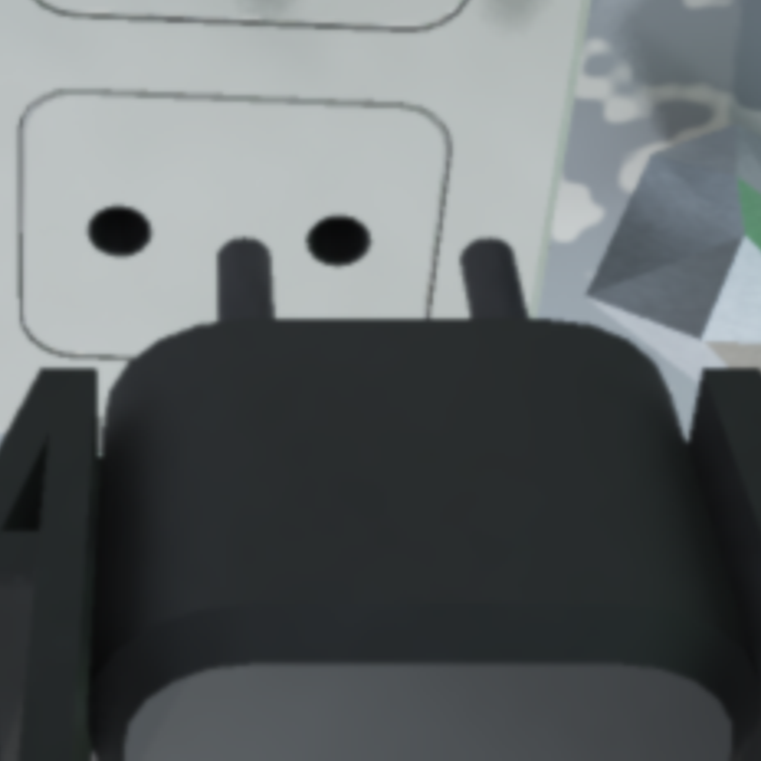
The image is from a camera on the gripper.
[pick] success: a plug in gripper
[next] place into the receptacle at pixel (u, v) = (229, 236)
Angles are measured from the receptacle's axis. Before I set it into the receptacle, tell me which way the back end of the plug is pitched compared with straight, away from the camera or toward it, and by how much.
Away from the camera by 1.7°
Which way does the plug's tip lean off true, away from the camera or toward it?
Toward
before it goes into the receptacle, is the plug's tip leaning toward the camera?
yes
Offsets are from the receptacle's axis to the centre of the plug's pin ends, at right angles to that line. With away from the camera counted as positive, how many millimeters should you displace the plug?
7.5 mm
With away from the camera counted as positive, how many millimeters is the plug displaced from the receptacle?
-7.5 mm
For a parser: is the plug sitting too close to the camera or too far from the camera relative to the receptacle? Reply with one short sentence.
It is too close to the camera.
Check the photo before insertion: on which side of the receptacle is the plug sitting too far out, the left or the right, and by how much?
The right, 11.1 mm
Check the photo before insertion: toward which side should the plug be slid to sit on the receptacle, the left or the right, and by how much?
The left, 11.1 mm
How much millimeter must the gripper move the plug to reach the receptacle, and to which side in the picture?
11.1 mm to the left
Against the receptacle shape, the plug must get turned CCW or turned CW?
CW
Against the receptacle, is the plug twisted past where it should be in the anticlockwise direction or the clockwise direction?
anticlockwise
